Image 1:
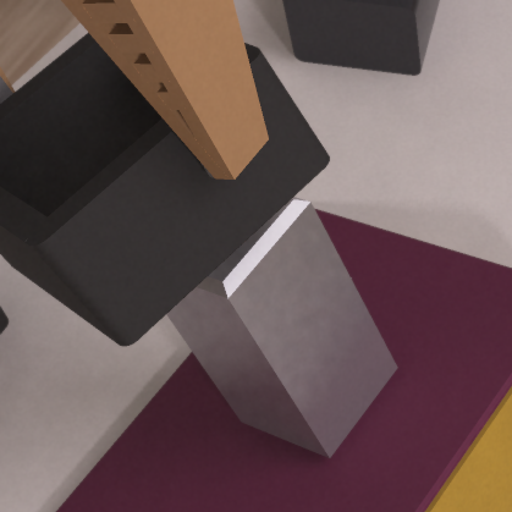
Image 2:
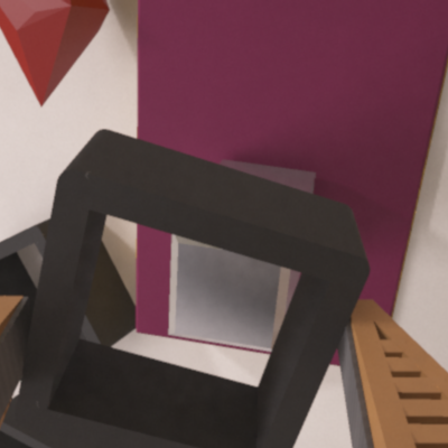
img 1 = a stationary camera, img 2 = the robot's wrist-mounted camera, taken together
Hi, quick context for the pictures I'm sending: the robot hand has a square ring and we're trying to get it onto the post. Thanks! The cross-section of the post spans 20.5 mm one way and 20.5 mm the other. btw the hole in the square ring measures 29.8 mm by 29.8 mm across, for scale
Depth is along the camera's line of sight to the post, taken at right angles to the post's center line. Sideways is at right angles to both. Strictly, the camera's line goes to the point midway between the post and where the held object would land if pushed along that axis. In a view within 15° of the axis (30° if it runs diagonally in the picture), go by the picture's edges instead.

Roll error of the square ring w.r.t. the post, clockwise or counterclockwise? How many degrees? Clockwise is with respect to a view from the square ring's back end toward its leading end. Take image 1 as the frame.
12.3° clockwise
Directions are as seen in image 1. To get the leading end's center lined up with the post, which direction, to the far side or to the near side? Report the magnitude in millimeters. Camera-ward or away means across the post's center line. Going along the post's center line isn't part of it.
6.4 mm to the far side
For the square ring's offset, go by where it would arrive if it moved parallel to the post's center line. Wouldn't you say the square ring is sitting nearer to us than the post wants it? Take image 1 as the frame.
Yes
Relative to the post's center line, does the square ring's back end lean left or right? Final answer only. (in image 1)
Left
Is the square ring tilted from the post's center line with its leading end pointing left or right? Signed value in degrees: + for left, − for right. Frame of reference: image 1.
-5.0
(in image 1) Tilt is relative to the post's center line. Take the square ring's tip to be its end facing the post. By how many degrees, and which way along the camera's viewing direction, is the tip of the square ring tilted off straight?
7.1° toward the camera
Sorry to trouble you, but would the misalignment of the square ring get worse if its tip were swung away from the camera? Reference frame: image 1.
No
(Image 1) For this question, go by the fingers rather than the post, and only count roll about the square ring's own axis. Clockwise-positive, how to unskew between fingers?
-17.5°
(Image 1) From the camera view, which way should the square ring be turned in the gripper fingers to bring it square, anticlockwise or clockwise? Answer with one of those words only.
anticlockwise
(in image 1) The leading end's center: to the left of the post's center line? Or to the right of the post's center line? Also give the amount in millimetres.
5.1 mm left
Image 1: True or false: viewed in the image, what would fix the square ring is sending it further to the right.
True
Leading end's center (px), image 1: (166, 213)
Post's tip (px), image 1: (216, 226)
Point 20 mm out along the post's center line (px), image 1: (158, 129)
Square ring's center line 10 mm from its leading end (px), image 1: (126, 162)
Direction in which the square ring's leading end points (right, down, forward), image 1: [0.35, 0.65, 0.68]
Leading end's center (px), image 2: (194, 284)
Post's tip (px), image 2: (226, 297)
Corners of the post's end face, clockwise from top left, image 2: (178, 242), (281, 258), (271, 348), (174, 332)
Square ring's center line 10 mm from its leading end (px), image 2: (188, 315)
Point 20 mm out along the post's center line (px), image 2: (199, 358)
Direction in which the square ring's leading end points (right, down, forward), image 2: [0.01, -0.50, 0.87]
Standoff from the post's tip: 11.4 mm
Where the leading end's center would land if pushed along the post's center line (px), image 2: (210, 254)
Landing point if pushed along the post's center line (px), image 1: (200, 266)
